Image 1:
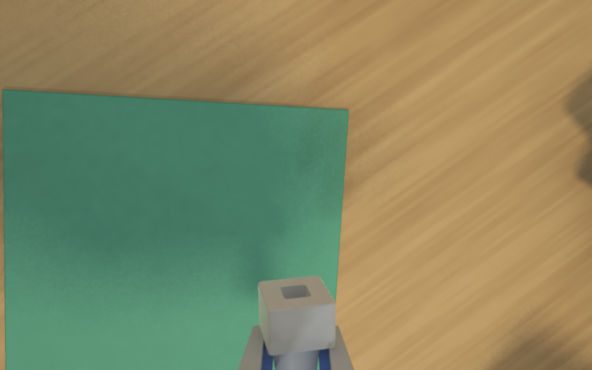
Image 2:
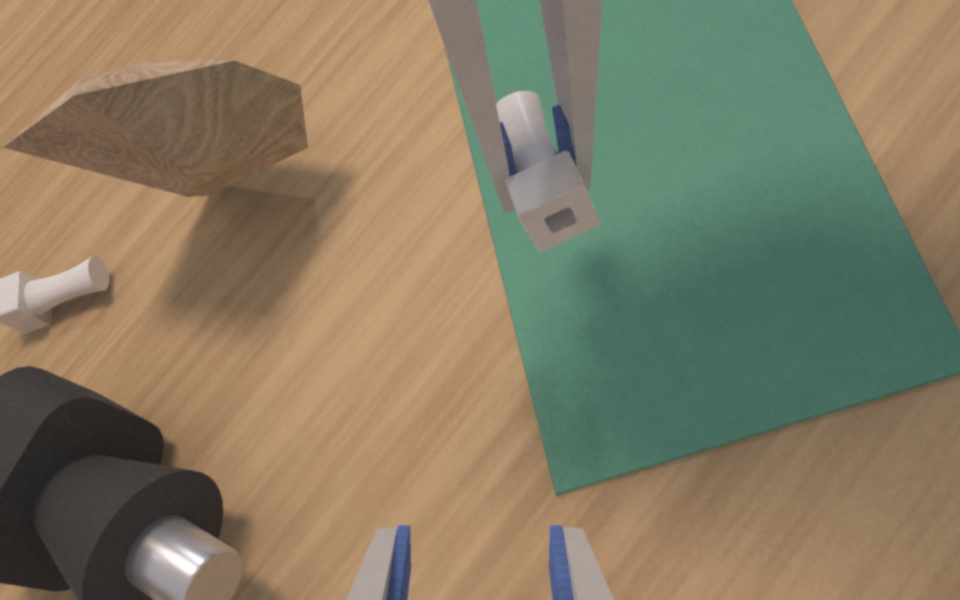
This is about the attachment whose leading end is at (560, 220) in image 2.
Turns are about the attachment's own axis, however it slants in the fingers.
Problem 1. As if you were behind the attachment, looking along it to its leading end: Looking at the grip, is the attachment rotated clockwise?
Yes

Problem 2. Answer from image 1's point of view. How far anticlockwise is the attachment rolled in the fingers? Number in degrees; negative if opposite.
12

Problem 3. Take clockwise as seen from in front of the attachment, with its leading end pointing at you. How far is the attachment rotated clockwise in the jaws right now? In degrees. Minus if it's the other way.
-12
